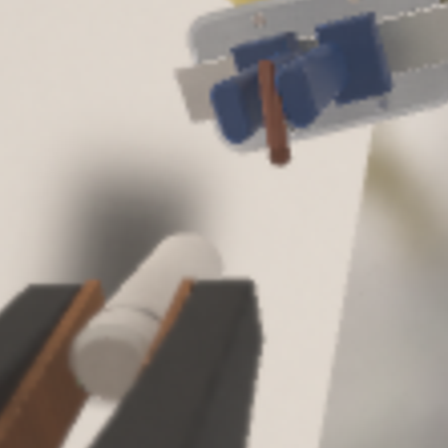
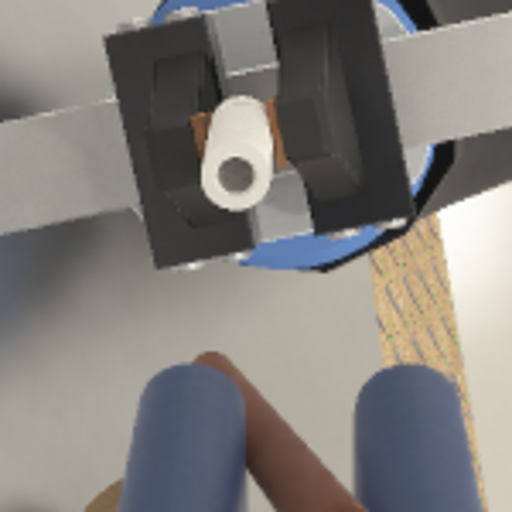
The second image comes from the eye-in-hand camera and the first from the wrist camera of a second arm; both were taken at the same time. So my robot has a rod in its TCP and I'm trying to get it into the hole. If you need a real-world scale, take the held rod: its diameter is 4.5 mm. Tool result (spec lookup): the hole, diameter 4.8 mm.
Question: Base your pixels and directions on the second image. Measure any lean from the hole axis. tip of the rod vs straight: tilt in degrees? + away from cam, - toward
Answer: +13°

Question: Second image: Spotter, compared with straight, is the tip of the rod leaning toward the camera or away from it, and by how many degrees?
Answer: Away from the camera, 13°

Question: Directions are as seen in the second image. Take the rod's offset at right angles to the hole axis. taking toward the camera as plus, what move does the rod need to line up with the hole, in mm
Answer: +2 mm

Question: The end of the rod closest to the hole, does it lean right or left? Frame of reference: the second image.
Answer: It leans left.
